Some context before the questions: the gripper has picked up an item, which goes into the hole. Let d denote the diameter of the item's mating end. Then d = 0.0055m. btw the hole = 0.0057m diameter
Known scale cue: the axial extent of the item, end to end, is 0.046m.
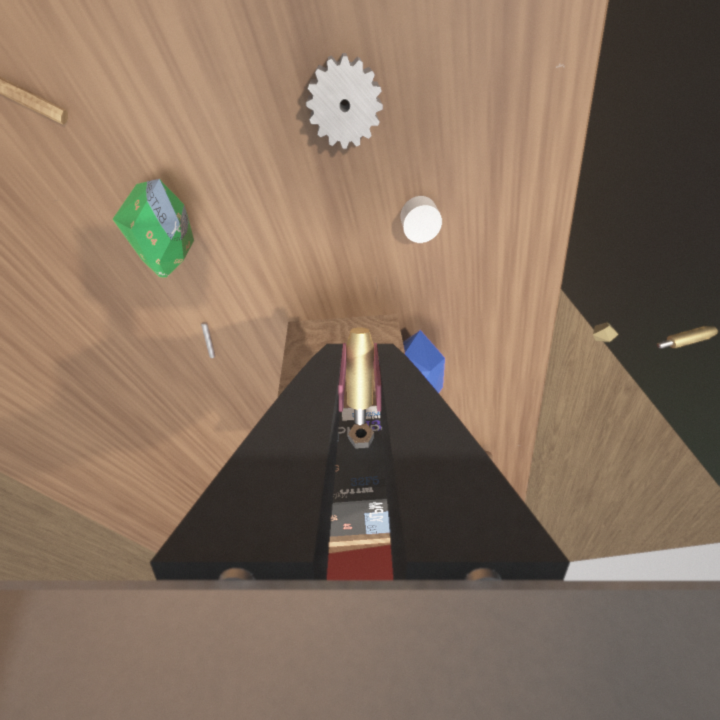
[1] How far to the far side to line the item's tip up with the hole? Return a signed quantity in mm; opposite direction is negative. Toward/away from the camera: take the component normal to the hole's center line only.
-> 0.0
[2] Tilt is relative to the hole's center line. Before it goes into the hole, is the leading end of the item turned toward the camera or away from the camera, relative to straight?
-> toward
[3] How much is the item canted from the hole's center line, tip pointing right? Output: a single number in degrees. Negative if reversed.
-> -4.1
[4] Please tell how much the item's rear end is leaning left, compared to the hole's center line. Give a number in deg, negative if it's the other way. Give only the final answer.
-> -4.1
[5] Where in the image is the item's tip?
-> x=360, y=422
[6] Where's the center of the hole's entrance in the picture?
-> x=361, y=433
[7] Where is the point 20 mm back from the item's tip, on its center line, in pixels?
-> x=360, y=385
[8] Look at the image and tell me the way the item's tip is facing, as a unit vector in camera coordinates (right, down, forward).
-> [0.00, 0.90, 0.43]
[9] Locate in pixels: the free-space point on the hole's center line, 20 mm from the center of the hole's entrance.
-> x=358, y=407
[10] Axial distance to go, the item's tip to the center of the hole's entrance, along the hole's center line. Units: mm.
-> 8.8 mm
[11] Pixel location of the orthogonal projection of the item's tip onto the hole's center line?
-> x=360, y=422
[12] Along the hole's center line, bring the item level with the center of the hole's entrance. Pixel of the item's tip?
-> x=360, y=433
